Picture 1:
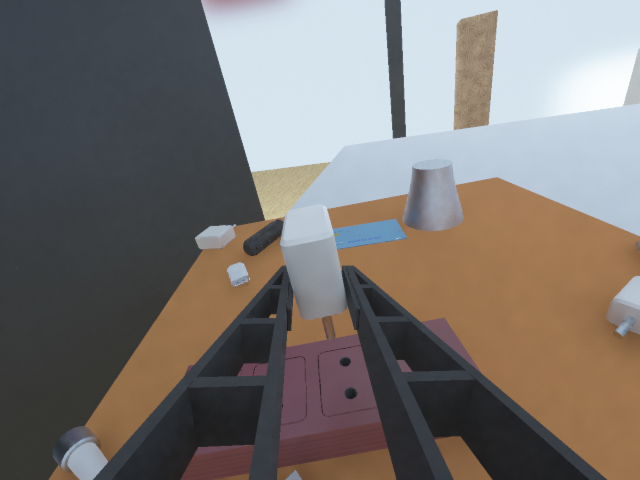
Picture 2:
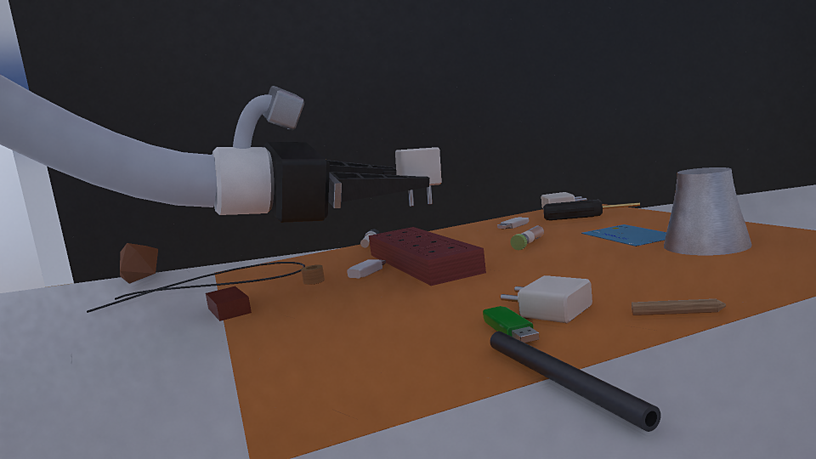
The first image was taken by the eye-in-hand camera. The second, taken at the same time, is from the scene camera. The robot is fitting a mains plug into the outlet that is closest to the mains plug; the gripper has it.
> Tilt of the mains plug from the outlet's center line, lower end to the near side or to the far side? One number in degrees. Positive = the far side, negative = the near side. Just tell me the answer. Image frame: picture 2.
-2.0
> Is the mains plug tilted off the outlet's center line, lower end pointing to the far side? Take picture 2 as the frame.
No
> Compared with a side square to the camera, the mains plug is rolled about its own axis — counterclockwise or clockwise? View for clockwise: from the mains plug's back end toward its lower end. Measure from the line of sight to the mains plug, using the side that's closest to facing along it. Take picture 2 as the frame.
Counterclockwise
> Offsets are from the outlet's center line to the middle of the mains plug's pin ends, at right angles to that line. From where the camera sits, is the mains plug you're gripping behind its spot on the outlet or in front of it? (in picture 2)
Behind
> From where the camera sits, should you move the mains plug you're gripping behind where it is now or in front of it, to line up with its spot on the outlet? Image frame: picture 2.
In front
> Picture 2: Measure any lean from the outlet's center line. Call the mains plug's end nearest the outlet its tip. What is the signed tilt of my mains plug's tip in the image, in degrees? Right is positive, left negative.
-3.1°
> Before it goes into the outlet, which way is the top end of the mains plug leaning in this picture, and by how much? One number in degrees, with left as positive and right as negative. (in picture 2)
-3.1°
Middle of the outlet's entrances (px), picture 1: (347, 376)
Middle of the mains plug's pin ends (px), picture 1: (329, 323)
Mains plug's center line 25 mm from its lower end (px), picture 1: (319, 278)
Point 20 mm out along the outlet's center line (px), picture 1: (342, 349)
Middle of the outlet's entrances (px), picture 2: (424, 243)
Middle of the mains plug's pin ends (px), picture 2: (420, 205)
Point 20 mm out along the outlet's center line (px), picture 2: (422, 223)
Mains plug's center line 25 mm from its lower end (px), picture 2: (419, 178)
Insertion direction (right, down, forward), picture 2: [0.12, 0.98, 0.17]
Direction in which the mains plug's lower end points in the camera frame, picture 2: [0.07, 0.99, 0.14]
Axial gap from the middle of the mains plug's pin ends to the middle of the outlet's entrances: 3.7 cm
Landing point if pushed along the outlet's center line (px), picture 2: (425, 242)
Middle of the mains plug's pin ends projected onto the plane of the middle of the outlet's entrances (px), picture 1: (340, 374)
